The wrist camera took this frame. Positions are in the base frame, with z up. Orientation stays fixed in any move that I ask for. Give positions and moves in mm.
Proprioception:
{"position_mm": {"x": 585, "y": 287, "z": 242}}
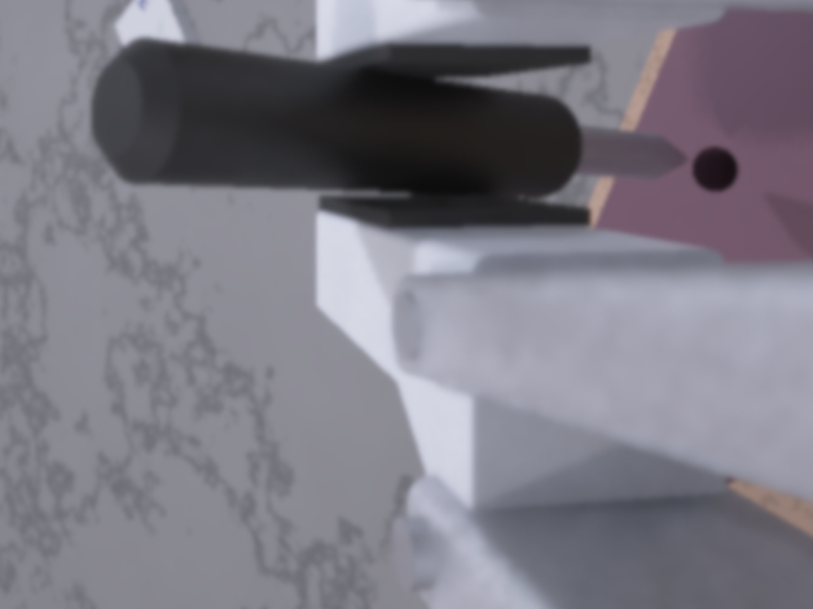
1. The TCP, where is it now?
{"x": 585, "y": 287, "z": 242}
